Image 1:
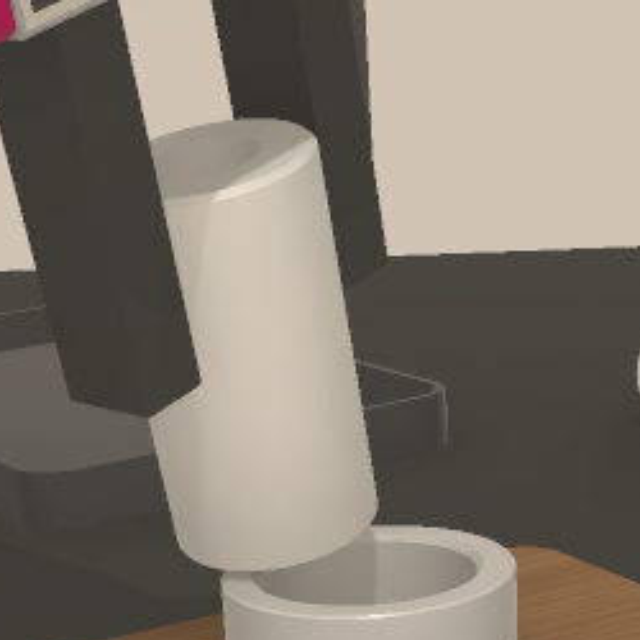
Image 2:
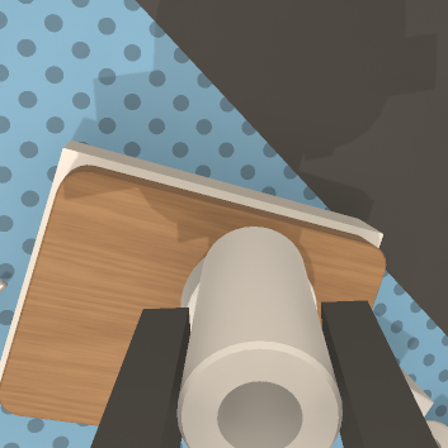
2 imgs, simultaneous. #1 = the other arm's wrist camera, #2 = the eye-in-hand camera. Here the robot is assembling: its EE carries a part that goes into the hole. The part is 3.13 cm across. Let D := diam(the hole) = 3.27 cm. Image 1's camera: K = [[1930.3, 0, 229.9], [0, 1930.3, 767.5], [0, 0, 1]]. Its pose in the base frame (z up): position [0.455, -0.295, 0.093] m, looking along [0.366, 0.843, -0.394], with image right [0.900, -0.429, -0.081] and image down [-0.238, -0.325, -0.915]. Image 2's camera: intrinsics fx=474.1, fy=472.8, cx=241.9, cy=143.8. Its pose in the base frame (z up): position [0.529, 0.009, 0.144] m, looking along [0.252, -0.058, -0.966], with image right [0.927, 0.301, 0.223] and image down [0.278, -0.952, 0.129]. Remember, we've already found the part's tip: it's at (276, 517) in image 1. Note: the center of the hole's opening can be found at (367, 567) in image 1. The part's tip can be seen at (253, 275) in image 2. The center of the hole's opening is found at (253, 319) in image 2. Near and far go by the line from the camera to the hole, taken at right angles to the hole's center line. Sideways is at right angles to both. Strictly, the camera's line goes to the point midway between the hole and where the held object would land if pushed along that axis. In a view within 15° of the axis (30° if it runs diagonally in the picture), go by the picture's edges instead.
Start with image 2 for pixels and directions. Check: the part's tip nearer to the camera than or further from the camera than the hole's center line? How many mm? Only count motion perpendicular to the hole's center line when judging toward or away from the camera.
nearer, 15.9 mm

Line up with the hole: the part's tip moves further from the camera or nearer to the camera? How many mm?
further, 15.9 mm

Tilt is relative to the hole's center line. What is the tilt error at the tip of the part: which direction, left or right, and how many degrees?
Right, 14°

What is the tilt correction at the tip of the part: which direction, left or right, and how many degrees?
Left, 14°

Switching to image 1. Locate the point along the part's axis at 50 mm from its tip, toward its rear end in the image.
(213, 203)

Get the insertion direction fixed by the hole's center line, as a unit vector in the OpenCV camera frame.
[0.08, 0.92, 0.39]

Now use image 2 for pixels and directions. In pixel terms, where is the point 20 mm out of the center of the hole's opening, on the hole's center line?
(270, 353)

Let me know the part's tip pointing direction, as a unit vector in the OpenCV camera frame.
[0.00, -0.21, 0.98]

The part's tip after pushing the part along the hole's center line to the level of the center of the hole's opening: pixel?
(249, 268)

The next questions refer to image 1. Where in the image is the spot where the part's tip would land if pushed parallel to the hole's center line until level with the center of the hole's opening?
(279, 551)
